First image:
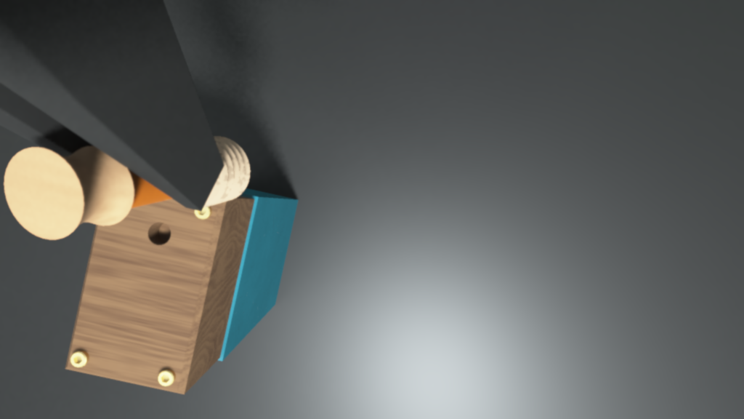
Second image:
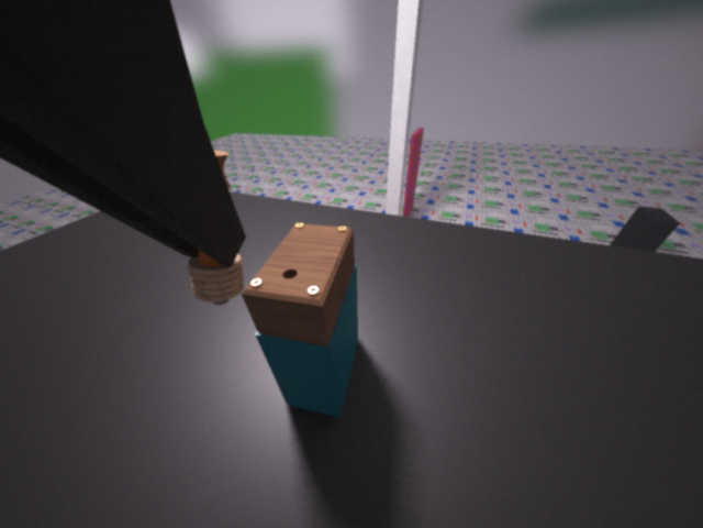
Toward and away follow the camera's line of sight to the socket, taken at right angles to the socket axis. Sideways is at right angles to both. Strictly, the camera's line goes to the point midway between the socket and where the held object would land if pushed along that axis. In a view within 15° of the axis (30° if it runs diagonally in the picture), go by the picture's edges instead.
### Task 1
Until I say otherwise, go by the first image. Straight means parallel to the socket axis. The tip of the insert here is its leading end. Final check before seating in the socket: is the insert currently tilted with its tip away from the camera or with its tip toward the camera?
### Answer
It is tilted with its tip 10° toward the camera.
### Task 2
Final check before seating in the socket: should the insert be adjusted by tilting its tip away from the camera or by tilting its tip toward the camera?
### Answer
It should be adjusted by tilting its tip 10° away from the camera.
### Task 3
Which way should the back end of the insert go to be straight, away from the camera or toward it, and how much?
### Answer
Toward the camera, 10 degrees.
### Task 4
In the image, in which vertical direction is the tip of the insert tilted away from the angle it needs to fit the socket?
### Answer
Up
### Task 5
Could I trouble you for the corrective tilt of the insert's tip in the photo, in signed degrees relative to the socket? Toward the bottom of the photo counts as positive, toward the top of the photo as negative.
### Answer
+10°
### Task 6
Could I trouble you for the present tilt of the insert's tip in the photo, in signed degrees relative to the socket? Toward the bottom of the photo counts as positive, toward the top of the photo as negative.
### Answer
-10°
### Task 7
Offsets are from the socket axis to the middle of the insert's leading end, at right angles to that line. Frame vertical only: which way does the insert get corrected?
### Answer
Toward the bottom
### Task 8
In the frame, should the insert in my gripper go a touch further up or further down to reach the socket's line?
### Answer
down
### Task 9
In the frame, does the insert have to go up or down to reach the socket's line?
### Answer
It has to go down in the frame.
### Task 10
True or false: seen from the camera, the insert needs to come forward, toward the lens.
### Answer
False
